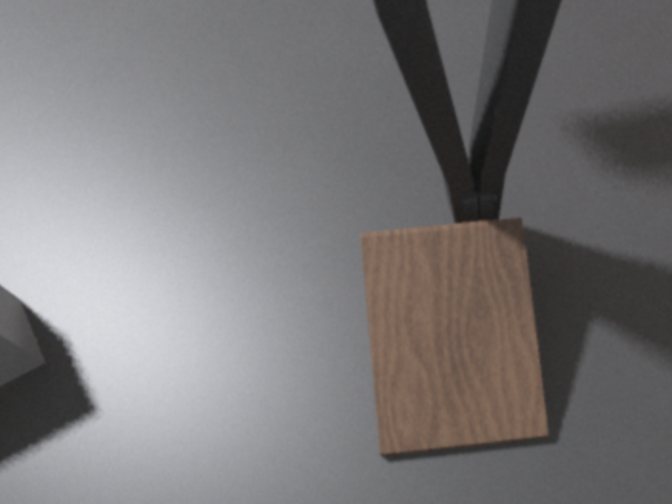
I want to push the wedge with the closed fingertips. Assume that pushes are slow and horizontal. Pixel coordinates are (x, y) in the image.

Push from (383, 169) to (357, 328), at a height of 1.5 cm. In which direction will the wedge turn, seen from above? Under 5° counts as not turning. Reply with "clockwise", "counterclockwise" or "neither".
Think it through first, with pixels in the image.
In the image, it goes mostly down.
The center of mass is at (451, 316). Projected to the push's height, it's at (450, 307).
The push's line passes left of the center of mass.
Pushing down, left of the center of mass, turns it counterclockwise.
Answer: counterclockwise
